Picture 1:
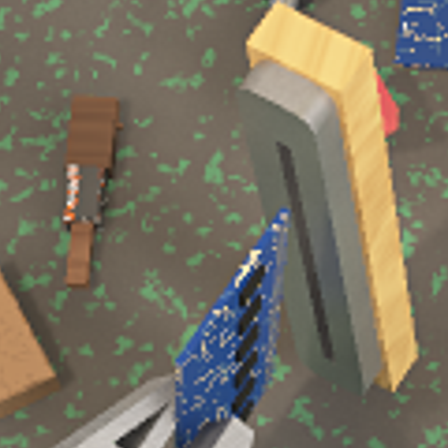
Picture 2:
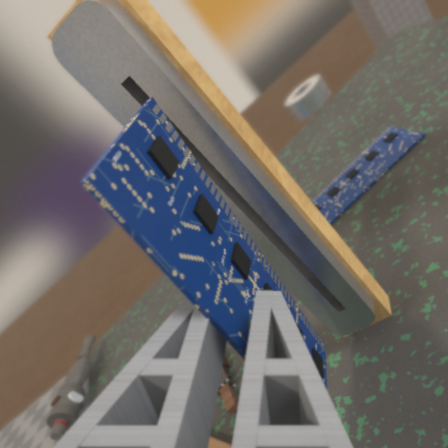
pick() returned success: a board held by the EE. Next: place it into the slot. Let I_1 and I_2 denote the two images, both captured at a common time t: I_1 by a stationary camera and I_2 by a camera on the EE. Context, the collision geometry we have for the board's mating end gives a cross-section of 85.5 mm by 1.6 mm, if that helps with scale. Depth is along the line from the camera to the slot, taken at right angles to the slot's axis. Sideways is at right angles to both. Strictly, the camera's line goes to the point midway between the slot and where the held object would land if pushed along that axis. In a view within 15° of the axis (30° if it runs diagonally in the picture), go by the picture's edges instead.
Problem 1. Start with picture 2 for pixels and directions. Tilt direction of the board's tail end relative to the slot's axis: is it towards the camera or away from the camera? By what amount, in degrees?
Towards, 1°
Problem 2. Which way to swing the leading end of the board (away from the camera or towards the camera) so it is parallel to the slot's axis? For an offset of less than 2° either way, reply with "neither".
neither
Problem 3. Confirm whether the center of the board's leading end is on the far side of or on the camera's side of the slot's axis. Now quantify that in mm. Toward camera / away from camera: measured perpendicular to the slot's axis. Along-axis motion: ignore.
Far side, 4.1 mm
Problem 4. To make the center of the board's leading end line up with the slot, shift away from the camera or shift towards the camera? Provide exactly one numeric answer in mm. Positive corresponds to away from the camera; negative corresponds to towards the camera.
-4.1
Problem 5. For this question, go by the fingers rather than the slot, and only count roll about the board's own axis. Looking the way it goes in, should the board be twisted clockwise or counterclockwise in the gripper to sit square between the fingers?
It should be twisted clockwise in the gripper.
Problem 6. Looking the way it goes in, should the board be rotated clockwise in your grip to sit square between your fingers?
Yes
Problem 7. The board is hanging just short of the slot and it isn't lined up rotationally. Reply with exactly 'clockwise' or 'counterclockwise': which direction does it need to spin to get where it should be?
counterclockwise
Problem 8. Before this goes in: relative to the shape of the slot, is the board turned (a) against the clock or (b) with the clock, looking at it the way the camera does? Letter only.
b
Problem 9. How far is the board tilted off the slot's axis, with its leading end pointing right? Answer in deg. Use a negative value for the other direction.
-1
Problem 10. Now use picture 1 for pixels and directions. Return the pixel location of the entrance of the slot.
(308, 260)
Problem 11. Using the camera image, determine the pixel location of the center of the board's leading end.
(277, 298)
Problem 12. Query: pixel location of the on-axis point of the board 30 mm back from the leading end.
(194, 420)
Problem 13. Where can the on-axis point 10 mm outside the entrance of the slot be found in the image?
(280, 299)
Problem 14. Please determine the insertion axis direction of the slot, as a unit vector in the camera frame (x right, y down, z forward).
[0.51, -0.80, 0.32]
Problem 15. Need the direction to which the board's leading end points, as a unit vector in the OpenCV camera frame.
[0.49, -0.81, 0.33]
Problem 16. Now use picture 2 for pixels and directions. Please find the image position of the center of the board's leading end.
(256, 250)
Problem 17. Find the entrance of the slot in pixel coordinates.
(255, 218)
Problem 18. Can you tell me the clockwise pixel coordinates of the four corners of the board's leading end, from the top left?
(153, 109), (159, 105), (322, 341), (318, 342)
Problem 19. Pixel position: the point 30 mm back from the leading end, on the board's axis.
(243, 330)
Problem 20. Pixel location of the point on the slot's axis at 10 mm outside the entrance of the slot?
(251, 239)
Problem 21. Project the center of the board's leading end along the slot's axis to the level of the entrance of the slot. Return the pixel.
(259, 232)
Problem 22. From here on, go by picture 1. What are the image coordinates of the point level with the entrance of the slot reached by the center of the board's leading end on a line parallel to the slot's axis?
(301, 265)
